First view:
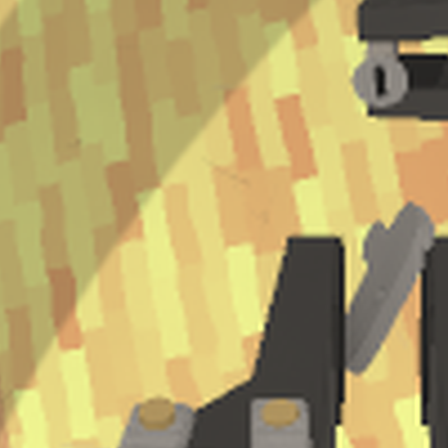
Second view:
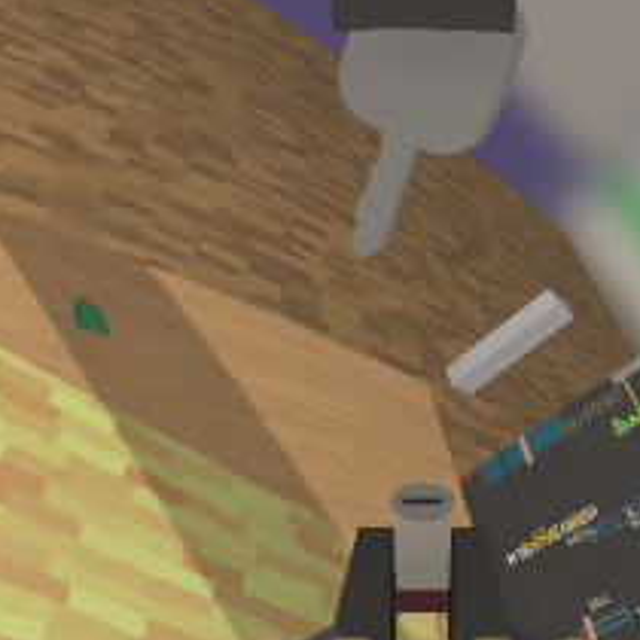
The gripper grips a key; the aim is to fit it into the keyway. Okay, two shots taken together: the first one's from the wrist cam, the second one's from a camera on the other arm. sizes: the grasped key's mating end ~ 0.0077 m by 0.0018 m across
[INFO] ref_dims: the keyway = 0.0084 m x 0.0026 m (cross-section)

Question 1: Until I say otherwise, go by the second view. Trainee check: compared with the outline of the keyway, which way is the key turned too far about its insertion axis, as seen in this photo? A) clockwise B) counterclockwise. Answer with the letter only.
A

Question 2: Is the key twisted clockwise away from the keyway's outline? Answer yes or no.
Yes

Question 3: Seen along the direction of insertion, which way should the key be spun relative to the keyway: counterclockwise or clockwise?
It should be spun counterclockwise.

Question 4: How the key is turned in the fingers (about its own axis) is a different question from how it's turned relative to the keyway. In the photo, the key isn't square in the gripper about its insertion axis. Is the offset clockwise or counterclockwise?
Clockwise

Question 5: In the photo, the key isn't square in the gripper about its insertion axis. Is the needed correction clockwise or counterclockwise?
Counterclockwise

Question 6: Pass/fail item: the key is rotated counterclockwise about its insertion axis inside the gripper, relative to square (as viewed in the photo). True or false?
False

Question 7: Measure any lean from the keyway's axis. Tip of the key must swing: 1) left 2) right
2

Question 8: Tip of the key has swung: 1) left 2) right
1

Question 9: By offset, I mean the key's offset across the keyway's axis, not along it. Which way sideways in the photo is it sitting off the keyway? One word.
left

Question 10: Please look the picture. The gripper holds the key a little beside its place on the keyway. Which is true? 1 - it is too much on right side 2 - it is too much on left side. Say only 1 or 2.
2

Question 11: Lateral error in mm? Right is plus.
-10.7 mm

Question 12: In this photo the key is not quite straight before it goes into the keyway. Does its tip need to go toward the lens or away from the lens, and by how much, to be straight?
Toward the lens, 9.0°
